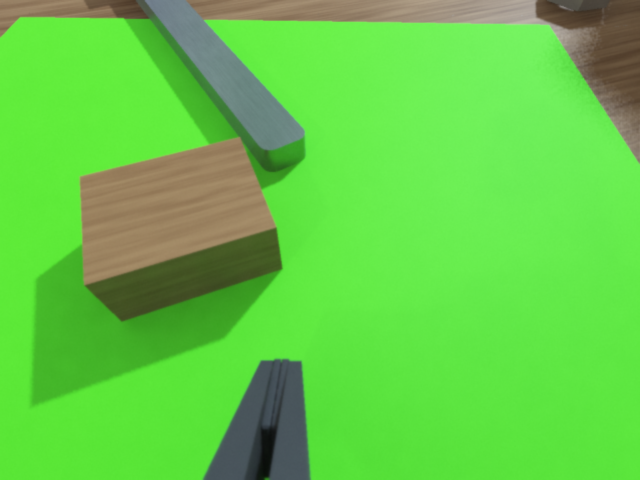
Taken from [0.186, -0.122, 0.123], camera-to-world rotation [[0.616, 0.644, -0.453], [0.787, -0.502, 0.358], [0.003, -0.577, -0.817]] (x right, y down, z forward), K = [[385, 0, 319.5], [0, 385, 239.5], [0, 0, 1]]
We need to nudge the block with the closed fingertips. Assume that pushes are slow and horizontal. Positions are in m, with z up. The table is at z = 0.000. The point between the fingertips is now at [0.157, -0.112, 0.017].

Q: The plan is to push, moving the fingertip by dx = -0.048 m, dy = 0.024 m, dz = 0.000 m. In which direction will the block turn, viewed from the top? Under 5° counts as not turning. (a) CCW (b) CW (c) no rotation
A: a
